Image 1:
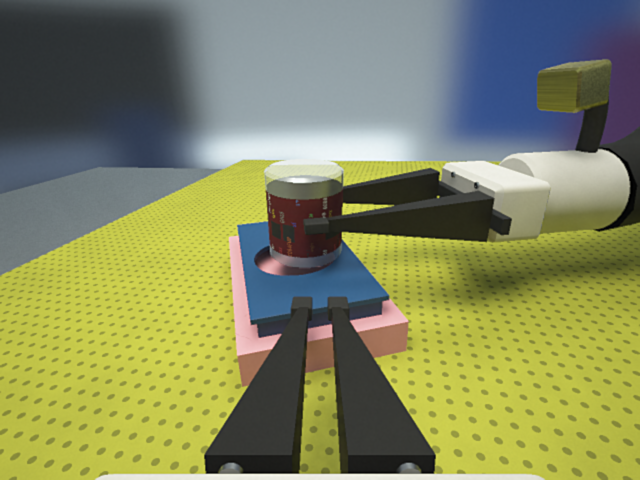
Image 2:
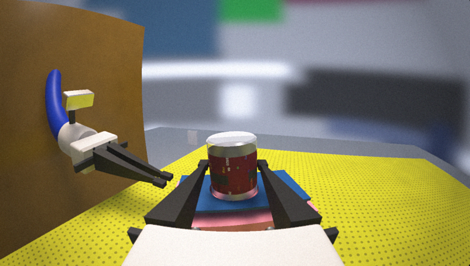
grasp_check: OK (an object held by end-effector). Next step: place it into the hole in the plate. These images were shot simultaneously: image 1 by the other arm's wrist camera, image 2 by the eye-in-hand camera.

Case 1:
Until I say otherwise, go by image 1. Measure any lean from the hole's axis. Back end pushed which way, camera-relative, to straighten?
Away from the camera.
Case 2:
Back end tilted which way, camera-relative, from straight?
Toward the camera.
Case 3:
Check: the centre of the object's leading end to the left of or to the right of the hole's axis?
Right
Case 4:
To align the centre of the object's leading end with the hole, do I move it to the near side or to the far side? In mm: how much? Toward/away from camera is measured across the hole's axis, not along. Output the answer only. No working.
1 mm to the near side
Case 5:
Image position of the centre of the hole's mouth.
(295, 255)
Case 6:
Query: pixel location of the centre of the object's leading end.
(305, 251)
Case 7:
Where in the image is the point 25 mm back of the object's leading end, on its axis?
(305, 221)
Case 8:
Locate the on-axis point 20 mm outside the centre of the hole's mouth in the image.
(293, 231)
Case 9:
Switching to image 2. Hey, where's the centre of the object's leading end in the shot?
(234, 188)
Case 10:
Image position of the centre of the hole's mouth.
(234, 187)
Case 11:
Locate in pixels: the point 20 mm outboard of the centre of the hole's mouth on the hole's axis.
(234, 173)
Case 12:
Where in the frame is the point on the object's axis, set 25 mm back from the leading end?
(233, 170)
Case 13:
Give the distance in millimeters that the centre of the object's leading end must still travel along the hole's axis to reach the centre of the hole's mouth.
3 mm
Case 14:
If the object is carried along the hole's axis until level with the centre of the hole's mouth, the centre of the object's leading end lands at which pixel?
(234, 190)
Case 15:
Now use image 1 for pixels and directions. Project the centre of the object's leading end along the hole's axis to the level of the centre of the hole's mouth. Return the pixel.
(306, 254)
